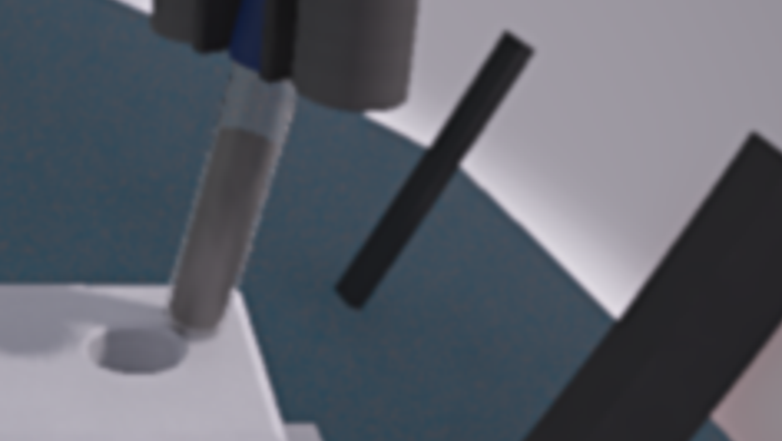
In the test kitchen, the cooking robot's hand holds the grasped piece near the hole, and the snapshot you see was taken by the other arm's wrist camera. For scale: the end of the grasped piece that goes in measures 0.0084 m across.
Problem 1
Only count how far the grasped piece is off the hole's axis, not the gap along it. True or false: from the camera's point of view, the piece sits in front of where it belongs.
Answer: False
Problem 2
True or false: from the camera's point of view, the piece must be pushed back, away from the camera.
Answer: False
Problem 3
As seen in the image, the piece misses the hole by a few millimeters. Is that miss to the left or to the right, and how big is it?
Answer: To the right, 7 mm
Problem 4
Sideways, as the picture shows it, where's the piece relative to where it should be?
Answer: Too far right
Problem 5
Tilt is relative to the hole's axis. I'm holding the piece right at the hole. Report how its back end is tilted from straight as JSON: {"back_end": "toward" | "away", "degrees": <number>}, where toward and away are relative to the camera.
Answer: {"back_end": "away", "degrees": 2}
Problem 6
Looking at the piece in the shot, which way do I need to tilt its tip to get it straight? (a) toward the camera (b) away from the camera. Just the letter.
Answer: b
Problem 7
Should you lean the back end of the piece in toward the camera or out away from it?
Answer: toward
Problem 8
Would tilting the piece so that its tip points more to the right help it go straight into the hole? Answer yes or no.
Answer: yes
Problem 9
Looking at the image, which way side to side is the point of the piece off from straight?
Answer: Left
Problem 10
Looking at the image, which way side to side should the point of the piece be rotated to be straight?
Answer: Right
